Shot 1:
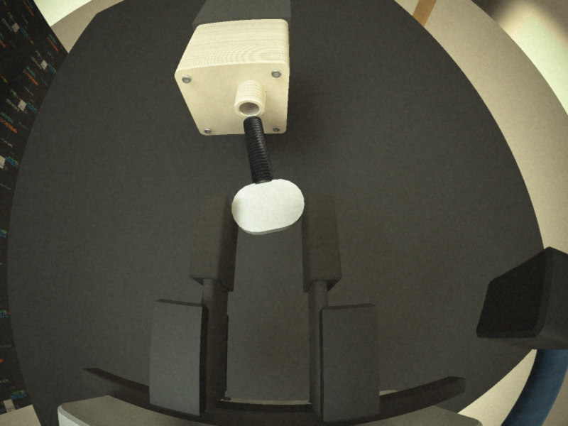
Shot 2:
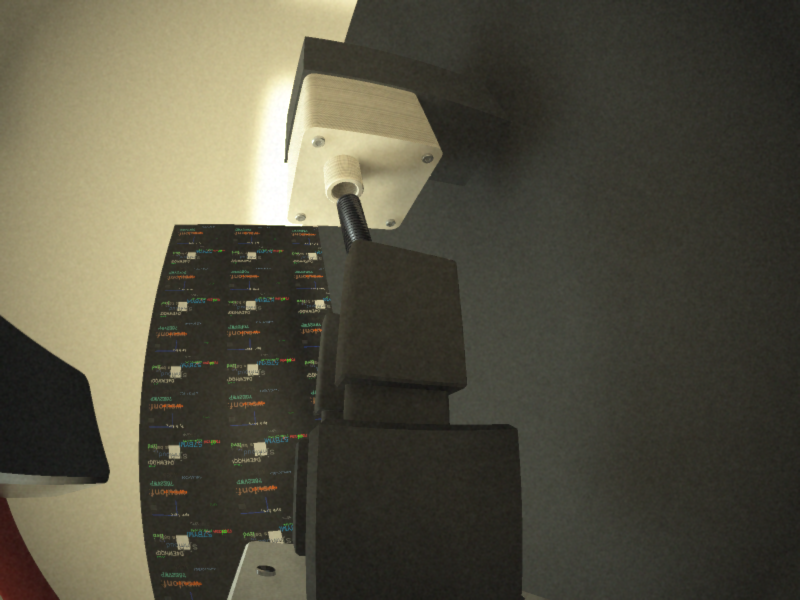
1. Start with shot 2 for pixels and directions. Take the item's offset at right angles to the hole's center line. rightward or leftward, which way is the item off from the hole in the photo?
rightward
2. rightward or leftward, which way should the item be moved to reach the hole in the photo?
leftward
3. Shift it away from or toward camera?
Away
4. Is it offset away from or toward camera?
Toward
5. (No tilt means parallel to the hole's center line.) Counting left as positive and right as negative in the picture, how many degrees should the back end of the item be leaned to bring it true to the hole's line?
3°
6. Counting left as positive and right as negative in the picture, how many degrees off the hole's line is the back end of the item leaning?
-3°
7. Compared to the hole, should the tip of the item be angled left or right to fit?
Right.
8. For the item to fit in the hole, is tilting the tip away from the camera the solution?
No
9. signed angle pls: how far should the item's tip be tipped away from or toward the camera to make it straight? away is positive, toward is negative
-11°
